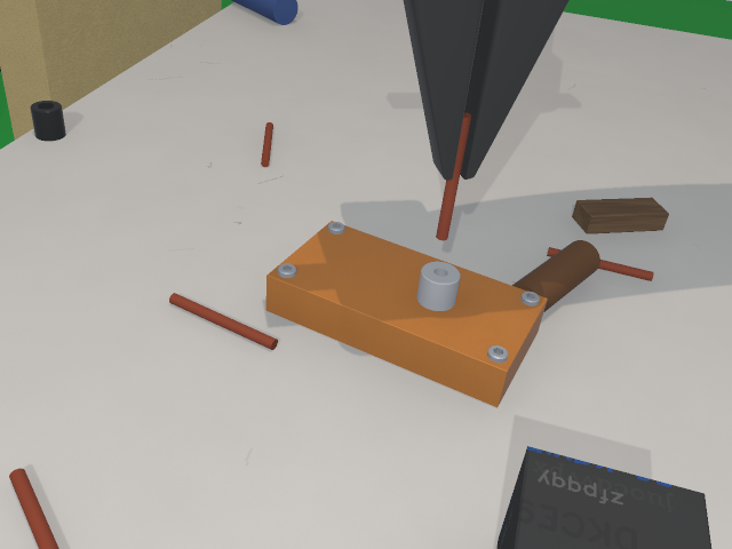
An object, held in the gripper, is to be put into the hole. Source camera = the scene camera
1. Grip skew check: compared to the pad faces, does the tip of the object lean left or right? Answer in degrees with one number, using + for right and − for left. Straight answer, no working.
0

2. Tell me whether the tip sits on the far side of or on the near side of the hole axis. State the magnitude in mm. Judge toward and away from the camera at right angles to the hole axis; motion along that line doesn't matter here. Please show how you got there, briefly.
Tip at (441, 237), hole at (440, 272)
Gap along the axis ≈ 12.4 mm
Pushed straight in, it lands at (436, 265)
Its miss has a component of 5.6 px to the far side
Scale that way ≈ 1.54 px/mm
Offset = 5.6 / 1.54 = 3.6 mm
=> Far side, 3.6 mm

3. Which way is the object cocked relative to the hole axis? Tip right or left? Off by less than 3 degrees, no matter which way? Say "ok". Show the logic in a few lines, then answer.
Tip at (441, 237)
30 mm back along its center line: (456, 162)
If it were straight, that would be at (455, 161)
The difference has a component of 0.7 px right
At about 3.02 px/mm, that's 0.7 / 3.02 = 0.2 mm
Its back end leans asin(0.2 / 30) = 0° that way
=> ok

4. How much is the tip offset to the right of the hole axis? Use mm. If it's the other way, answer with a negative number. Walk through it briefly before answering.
Tip at (441, 237), hole at (440, 272)
Gap along the axis ≈ 12.4 mm
Pushed straight in, it lands at (436, 265)
Its miss has a component of 5.3 px left
Scale that way ≈ 2.77 px/mm
Offset = 5.3 / 2.77 = 1.9 mm
=> -1.9

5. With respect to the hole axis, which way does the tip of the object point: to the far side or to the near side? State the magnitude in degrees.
Far side, 1 degree

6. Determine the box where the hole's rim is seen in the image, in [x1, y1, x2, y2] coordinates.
[433, 268, 448, 276]

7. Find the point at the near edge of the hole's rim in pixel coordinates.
(440, 276)

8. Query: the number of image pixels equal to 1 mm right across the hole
2.8

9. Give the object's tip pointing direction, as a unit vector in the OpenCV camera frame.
[-0.11, 0.81, 0.58]

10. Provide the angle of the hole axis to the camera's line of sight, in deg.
56 degrees

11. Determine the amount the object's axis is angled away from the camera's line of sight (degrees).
58 degrees
